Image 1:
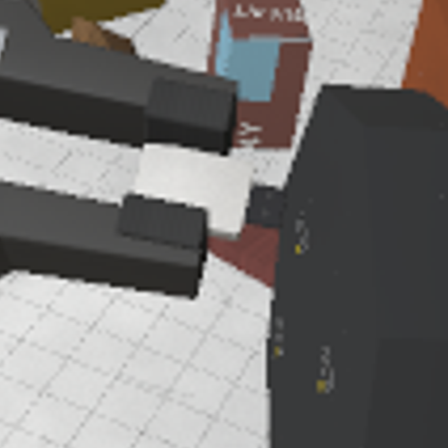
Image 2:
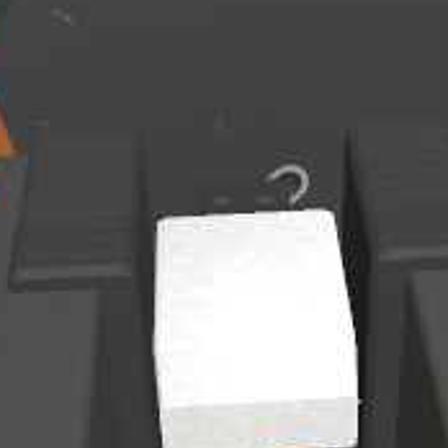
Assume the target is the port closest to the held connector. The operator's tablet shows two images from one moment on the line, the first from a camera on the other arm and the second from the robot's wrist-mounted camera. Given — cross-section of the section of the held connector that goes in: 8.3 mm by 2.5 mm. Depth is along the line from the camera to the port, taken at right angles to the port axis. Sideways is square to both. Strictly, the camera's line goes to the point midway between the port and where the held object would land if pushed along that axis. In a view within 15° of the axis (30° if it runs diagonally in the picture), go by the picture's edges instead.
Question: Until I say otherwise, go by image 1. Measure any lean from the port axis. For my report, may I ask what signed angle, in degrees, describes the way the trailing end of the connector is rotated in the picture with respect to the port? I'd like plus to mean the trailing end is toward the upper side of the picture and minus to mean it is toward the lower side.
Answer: +8°

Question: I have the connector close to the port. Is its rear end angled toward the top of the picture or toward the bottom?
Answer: Top

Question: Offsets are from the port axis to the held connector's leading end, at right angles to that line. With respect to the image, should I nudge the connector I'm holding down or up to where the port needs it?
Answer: down

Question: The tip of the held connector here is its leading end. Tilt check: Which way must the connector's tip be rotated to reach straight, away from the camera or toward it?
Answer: The tip must be rotated 10° away from the camera.

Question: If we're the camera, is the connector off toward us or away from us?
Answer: toward us

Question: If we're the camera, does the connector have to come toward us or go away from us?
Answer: away from us

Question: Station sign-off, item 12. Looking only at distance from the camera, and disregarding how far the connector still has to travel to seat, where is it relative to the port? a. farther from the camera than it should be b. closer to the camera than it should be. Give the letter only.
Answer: b
